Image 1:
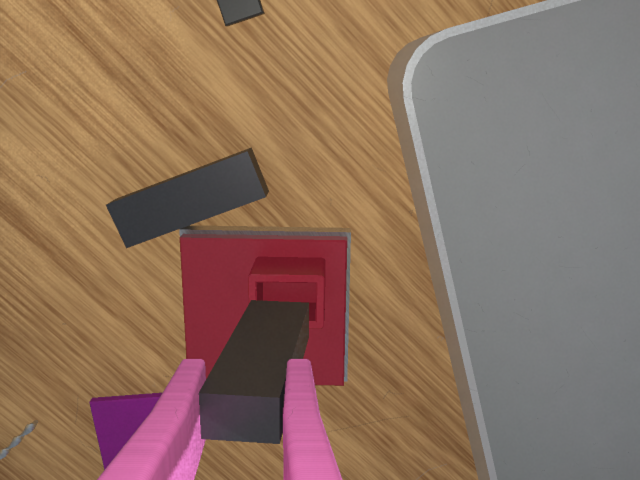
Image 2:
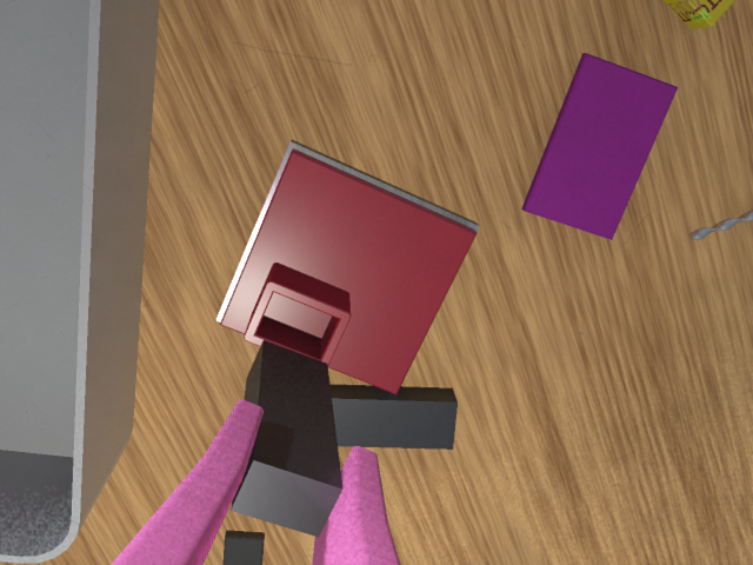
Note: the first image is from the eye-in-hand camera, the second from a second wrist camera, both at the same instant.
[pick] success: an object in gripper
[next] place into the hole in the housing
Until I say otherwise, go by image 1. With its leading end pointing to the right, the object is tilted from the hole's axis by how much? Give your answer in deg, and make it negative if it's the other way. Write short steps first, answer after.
Leading end at (280, 318)
50 mm back along its center line: (248, 395)
If it were straight, that would be at (262, 396)
The difference has a component of 14.1 px to the left
At about 3.98 px/mm, that's 14.1 / 3.98 = 3.5 mm
Its rear end leans asin(3.5 / 50) = 4° that way, so its leading end points to the right
Final answer: 4
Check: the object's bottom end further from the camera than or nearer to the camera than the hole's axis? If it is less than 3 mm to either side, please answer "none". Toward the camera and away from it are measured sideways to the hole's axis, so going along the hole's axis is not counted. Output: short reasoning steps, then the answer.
Image 1: leading end at (280, 318), hole at (286, 302)
Image 2: leading end at (287, 370), hole at (297, 327)
Let g be the gap along the axis, d the offset away from image 1's camera, and s the offset to the right in image 1
s ≈ -0.9 mm
In image 1 it looks 5.7 mm out along the axis: 0.37 g + 0.93 d = 5.7
In image 2 it looks 12.3 mm out along the axis: 0.35 g - 0.84 d - 0.41 s = 12.3
Solving: g = 25.0 mm, d = -3.8 mm
Final answer: nearer
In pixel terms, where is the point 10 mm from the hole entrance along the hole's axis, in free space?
(284, 312)
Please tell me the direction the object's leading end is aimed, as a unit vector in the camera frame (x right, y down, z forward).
[0.09, -0.28, 0.96]
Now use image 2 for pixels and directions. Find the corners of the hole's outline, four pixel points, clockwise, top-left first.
(273, 292), (339, 319), (320, 360), (255, 334)
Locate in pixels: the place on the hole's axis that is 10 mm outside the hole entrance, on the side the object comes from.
(295, 338)
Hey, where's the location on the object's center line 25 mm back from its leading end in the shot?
(287, 413)
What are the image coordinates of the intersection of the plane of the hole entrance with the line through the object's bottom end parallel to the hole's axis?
(292, 338)
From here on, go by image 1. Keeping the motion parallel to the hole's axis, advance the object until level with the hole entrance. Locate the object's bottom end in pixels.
(286, 292)
